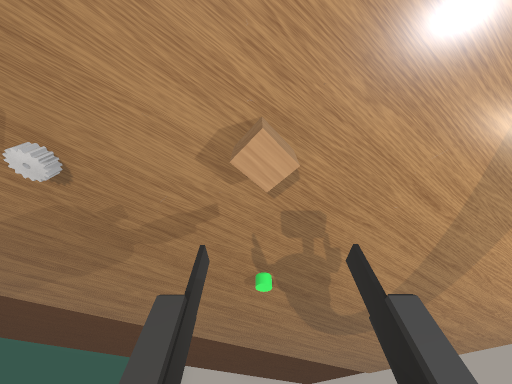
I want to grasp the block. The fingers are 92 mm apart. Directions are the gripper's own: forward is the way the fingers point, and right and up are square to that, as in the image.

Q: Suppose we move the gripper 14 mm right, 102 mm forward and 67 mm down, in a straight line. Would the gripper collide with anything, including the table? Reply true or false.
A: true

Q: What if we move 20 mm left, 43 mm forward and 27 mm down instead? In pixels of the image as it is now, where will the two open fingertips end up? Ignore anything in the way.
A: [201, 231] and [299, 231]

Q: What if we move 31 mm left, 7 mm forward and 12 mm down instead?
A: [171, 254] and [297, 253]

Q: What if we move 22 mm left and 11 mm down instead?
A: [179, 262] and [312, 262]

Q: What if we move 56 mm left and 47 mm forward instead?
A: [156, 206] and [260, 205]

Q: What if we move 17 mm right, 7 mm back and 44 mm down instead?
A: [238, 295] and [359, 294]

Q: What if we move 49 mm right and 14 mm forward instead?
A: [279, 236] and [410, 235]

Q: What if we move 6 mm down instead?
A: [209, 258] and [346, 257]

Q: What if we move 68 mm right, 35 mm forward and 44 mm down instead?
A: [295, 249] and [393, 248]
